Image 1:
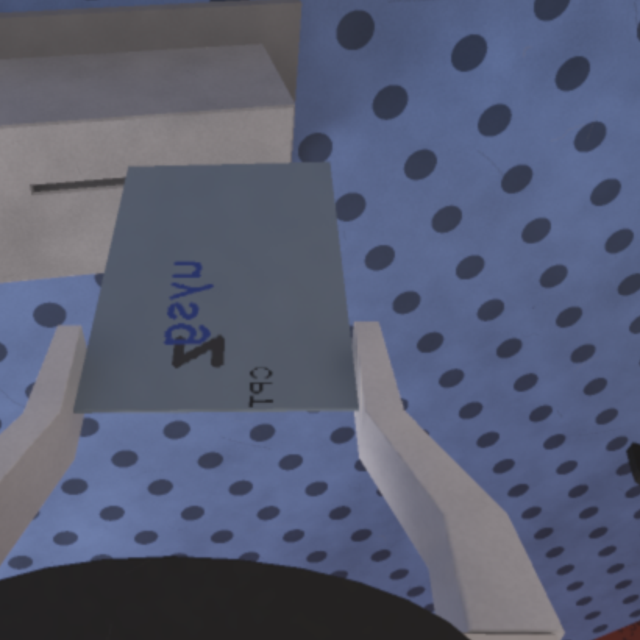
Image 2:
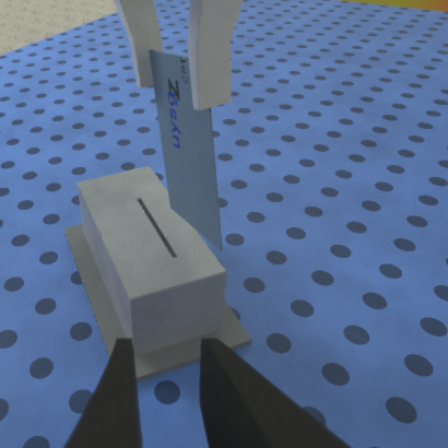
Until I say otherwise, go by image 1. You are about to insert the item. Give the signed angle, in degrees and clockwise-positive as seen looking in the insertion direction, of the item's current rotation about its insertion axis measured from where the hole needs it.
-3°
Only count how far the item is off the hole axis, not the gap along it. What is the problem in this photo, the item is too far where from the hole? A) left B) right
B
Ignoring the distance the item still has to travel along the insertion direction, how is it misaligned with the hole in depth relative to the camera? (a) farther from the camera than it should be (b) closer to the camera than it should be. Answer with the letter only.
b
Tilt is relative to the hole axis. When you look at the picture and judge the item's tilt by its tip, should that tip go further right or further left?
The tip should go further left.
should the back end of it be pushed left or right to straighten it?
right
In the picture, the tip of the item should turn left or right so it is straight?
left
